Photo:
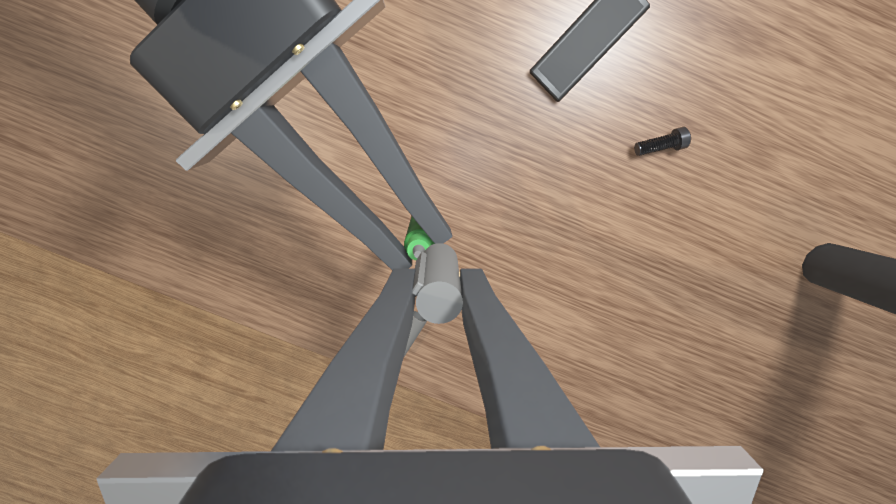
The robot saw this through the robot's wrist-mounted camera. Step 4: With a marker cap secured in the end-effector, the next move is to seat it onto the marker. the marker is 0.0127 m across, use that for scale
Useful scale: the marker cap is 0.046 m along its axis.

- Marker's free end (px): x=418, y=254
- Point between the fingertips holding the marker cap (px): x=437, y=282
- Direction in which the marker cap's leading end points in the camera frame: [-0.02, -0.33, 0.94]
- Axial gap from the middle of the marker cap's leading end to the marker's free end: 0.8 mm
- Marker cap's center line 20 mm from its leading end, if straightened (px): x=439, y=275
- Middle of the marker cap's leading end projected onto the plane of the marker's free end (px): x=439, y=259
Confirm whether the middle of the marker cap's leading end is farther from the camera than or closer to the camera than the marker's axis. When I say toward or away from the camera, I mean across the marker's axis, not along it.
Farther
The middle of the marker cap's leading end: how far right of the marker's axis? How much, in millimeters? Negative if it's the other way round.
10.6
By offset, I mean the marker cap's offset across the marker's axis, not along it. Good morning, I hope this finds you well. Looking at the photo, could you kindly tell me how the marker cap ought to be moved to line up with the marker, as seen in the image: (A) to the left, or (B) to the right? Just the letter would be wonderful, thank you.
A
